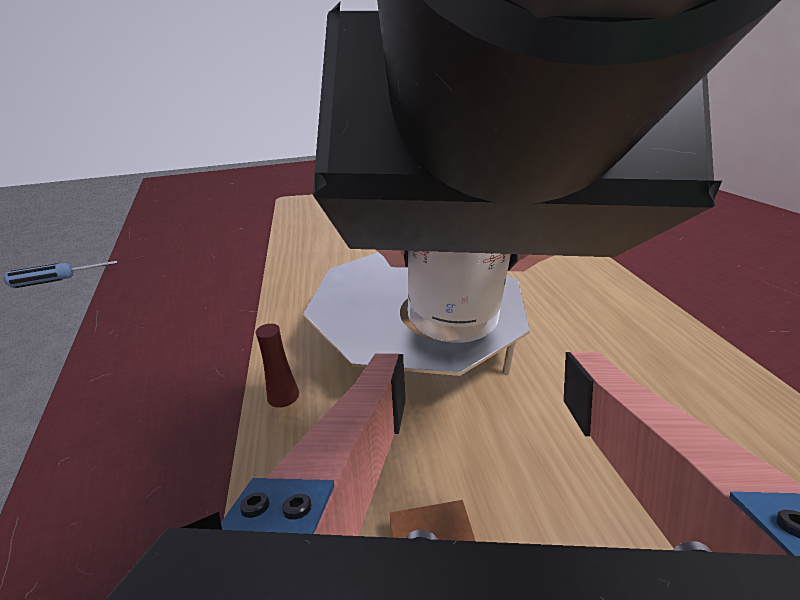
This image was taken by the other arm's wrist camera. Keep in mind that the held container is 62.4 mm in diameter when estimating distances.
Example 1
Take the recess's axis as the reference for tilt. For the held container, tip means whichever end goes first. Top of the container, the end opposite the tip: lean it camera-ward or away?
Away

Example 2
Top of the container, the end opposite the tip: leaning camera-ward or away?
Camera-ward

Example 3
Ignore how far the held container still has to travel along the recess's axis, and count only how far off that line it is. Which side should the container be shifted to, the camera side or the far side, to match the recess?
The far side, 15.1 mm.

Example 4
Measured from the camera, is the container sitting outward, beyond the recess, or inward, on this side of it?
Inward

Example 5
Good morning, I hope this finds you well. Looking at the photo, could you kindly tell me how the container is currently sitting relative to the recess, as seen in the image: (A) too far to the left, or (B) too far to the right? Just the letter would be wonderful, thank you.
B

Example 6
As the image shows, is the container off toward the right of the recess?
Yes

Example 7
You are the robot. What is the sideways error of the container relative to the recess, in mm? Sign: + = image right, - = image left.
+6.5 mm
